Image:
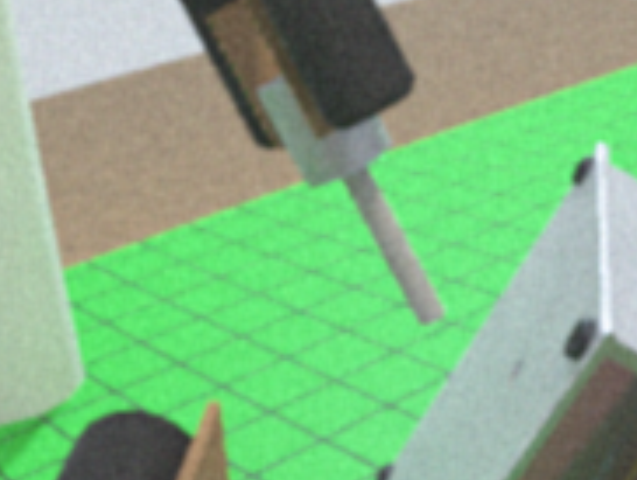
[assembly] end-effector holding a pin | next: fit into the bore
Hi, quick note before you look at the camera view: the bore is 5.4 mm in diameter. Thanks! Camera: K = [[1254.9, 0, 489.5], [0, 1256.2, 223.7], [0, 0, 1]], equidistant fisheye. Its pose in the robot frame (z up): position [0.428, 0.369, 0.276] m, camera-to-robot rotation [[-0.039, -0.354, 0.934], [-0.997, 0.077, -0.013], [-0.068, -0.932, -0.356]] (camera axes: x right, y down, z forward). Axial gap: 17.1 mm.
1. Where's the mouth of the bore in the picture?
(515, 371)
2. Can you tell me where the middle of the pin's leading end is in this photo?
(433, 320)
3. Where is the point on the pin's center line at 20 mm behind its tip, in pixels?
(378, 217)
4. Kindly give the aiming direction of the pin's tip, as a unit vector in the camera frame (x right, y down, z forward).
[0.45, 0.87, 0.22]
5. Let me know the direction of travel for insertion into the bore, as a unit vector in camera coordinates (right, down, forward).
[0.86, 0.49, 0.12]
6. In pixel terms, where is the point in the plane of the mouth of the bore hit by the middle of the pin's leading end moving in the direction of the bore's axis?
(519, 367)
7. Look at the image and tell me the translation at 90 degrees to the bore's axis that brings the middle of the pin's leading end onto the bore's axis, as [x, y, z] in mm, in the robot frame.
[1.2, 0.8, -1.4]
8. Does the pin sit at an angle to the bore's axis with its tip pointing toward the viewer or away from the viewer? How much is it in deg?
11.4° away
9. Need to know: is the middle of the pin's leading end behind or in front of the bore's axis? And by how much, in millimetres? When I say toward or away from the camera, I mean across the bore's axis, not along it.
Unclear from this view: somewhere between 11 mm in front and 3 mm behind. A closer look or another angle would help.
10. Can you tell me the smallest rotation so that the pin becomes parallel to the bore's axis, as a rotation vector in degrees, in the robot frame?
[-33, 1, 4]
